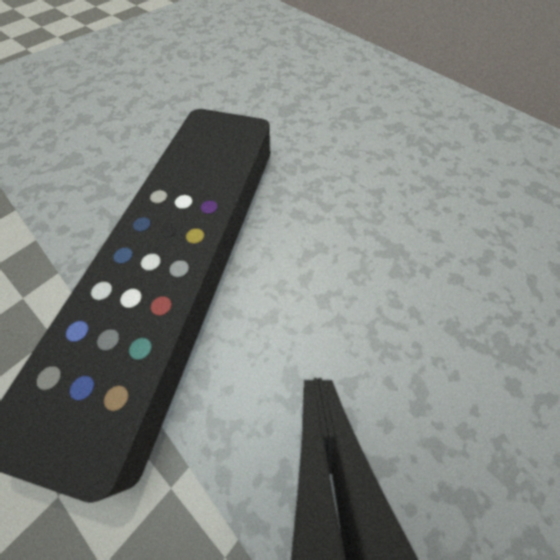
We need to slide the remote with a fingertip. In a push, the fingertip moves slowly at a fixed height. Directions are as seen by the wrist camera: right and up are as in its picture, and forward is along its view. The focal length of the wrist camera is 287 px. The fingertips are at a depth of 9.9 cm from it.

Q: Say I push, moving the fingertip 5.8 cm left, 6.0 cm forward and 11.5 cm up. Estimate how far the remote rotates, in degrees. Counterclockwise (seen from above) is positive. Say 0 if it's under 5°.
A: 22

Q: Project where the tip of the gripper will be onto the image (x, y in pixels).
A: (197, 142)

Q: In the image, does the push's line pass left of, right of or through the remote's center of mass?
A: Right of it

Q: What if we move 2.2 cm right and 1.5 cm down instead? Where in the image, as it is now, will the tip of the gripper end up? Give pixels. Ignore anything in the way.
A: (380, 437)
